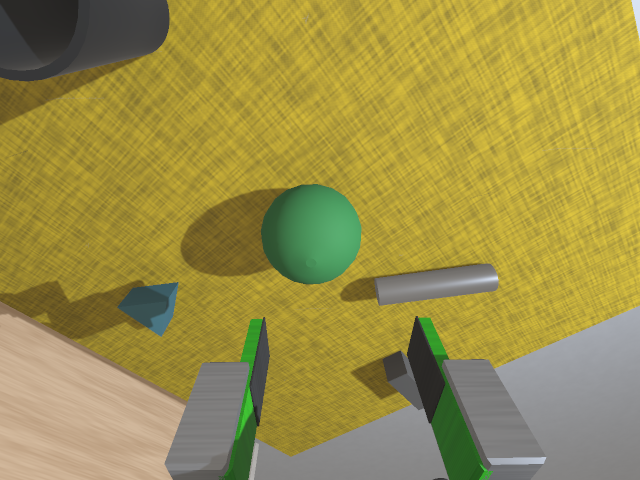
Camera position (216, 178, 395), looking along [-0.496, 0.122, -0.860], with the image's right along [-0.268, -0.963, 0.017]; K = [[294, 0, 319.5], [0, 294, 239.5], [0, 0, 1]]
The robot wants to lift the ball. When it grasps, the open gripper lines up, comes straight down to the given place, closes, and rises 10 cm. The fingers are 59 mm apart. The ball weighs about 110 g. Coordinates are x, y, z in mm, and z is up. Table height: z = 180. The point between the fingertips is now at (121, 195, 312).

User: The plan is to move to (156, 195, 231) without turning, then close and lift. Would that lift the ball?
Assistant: No
